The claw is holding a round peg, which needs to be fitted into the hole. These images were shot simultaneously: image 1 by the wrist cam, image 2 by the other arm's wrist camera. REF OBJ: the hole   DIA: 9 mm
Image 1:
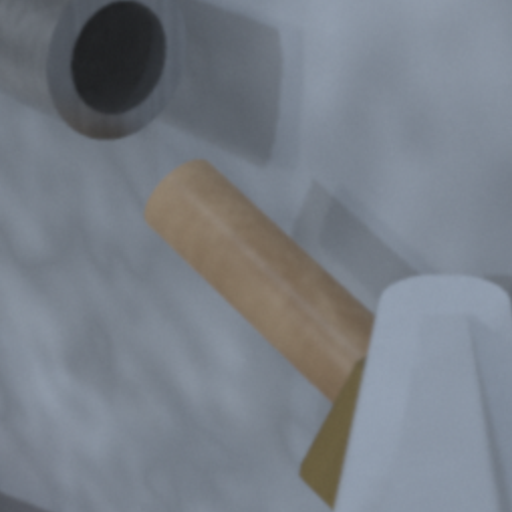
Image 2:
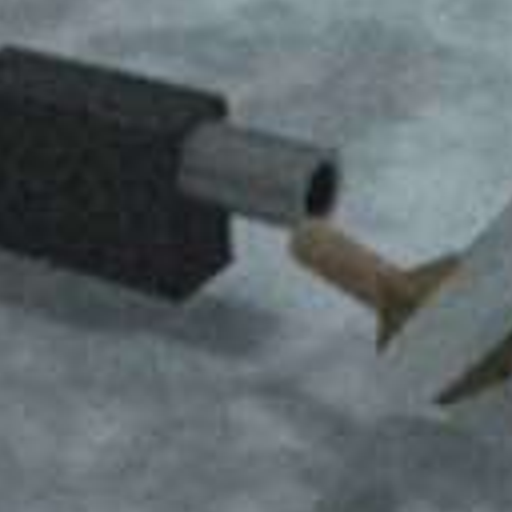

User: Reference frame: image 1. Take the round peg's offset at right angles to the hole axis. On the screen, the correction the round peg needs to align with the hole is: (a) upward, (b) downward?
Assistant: (a) upward

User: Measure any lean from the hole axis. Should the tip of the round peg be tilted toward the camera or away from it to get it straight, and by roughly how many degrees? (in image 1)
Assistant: Away from the camera, 13°

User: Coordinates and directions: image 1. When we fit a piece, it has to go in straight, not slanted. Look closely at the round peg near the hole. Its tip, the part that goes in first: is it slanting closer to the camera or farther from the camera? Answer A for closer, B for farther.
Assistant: A

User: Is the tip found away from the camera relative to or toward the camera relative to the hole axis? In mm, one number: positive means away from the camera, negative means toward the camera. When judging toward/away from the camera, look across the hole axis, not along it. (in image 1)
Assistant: +7.4

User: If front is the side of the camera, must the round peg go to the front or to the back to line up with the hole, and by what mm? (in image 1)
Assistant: To the front, 7.4 mm.

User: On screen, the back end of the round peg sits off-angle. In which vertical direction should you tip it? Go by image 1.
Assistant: Up

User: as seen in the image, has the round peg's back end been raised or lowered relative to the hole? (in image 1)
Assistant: it's been lowered.

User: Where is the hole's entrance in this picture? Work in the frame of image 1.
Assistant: (120, 58)

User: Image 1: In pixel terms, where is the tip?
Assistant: (179, 193)

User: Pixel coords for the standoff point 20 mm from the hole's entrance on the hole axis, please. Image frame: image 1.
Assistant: (311, 141)

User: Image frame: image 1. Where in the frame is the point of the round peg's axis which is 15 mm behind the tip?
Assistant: (307, 315)

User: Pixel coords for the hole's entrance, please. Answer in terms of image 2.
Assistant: (320, 192)

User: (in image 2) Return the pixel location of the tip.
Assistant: (308, 240)

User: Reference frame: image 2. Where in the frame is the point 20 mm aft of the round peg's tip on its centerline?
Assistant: (399, 298)

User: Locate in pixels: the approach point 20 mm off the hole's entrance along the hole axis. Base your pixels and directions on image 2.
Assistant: (441, 223)

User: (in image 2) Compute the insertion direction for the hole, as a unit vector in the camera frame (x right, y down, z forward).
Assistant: [-0.82, -0.34, 0.47]

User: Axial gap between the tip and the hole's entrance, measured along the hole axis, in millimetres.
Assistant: 4.3 mm

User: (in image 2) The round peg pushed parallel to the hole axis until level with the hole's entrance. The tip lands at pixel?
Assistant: (282, 233)

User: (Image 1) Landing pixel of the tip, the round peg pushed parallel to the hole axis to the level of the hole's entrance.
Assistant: (144, 175)

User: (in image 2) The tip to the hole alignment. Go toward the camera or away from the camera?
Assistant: Away

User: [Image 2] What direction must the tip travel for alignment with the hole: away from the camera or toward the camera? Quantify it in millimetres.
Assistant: 8.0 mm away
